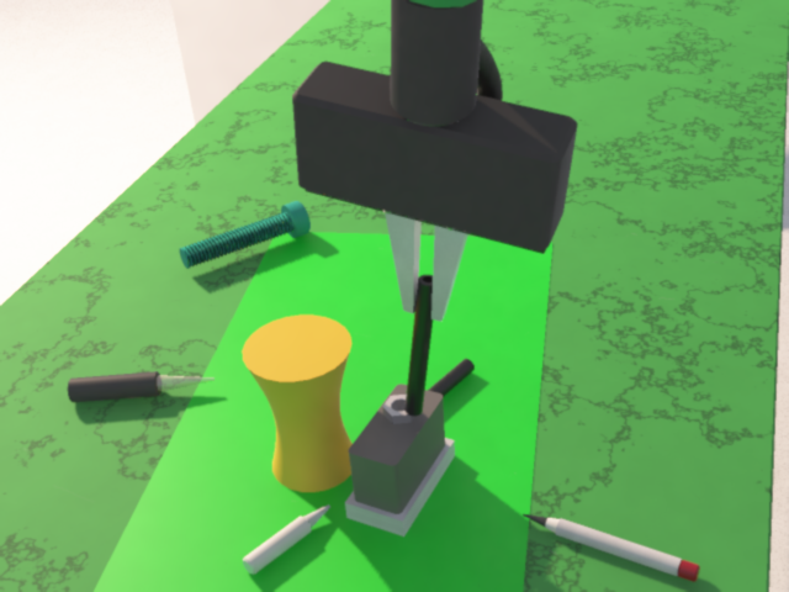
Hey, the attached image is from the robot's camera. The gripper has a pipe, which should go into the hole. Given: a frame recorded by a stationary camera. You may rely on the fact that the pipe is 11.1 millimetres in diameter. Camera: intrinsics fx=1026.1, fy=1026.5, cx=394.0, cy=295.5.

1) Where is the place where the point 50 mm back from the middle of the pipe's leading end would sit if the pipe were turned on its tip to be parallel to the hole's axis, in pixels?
(408, 344)
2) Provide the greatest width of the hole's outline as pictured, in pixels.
18 px
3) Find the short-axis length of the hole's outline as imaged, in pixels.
12 px
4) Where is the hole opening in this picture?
(400, 404)
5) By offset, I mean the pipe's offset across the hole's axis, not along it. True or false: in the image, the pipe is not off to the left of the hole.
True
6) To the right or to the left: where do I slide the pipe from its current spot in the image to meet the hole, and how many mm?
To the left, 8 mm
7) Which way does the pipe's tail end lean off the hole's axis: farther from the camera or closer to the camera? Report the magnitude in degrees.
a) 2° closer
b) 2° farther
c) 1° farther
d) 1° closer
a
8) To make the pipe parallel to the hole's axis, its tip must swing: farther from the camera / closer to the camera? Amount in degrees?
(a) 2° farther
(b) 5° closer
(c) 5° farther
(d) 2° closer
d
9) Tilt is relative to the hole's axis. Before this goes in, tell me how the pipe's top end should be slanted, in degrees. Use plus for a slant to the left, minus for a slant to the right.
+8°
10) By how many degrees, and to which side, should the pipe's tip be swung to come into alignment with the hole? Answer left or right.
8 degrees, right
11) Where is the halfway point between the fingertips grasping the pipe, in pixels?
(424, 313)
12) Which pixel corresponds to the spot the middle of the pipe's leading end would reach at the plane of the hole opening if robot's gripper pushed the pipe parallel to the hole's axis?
(413, 411)
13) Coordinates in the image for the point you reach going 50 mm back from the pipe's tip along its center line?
(420, 345)
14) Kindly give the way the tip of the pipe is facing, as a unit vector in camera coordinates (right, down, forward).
[-0.07, 0.81, 0.58]
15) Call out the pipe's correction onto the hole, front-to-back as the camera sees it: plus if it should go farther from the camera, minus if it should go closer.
+7 mm
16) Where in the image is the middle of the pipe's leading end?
(413, 410)
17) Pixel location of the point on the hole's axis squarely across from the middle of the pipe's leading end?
(400, 403)
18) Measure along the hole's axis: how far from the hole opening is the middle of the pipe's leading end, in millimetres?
1 mm
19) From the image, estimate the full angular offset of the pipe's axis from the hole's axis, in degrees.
8°
